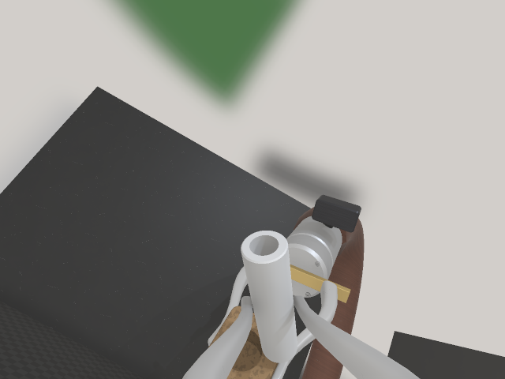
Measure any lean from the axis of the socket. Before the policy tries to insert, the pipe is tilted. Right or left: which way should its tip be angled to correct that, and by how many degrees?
Left, 9.4 degrees
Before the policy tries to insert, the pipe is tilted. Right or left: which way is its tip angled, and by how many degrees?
Right, 9.4 degrees
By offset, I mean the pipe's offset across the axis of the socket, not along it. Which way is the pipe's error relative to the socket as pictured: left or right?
Right
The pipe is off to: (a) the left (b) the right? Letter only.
b
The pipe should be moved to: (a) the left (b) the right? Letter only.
a
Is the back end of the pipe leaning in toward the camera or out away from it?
away
